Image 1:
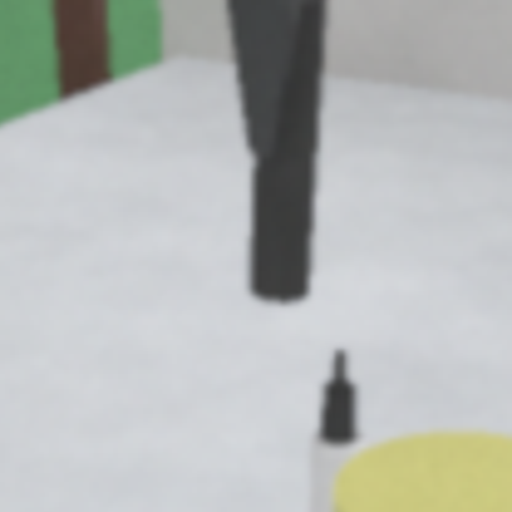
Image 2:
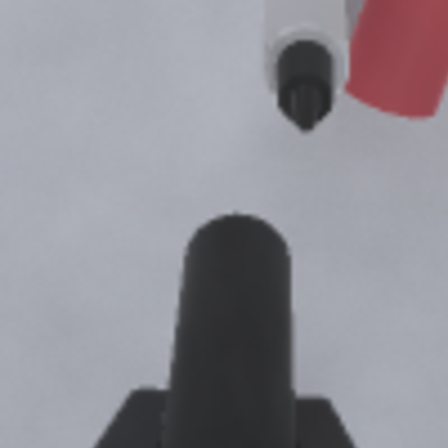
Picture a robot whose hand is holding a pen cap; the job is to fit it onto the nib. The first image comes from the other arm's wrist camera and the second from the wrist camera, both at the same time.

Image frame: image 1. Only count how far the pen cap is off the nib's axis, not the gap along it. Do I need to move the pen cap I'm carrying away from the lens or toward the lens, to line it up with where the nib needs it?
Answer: I need to move it toward the lens.

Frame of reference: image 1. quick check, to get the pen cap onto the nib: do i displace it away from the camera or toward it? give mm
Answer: toward the camera, 10 mm

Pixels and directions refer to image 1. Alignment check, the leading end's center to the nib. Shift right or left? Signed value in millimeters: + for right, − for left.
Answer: +11
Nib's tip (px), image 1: (340, 351)
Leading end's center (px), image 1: (279, 292)
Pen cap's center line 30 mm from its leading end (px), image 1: (286, 128)
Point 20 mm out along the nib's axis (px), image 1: (342, 244)
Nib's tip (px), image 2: (306, 123)
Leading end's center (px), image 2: (237, 261)
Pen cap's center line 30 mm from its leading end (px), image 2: (230, 407)
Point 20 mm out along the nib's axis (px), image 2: (306, 204)
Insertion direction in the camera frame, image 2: [0.03, -0.37, 0.93]
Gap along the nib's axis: 7 mm
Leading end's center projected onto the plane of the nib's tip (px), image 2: (240, 230)
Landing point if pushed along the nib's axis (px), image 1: (279, 330)

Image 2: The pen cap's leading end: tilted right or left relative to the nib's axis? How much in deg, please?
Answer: Left, 1 degree

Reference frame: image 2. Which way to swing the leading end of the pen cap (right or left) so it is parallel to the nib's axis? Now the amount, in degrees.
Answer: Right, 1 degree

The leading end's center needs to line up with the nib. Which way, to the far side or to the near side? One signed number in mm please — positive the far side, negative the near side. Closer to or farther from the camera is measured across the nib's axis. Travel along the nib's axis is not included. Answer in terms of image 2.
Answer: -13

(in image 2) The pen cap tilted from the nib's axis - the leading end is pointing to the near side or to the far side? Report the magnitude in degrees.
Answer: Far side, 3 degrees

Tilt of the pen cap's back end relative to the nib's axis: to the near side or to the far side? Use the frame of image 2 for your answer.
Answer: Near side

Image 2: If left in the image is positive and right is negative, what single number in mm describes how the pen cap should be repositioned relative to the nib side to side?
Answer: -7 mm

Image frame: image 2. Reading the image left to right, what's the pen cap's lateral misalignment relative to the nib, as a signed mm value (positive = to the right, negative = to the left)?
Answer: -7 mm
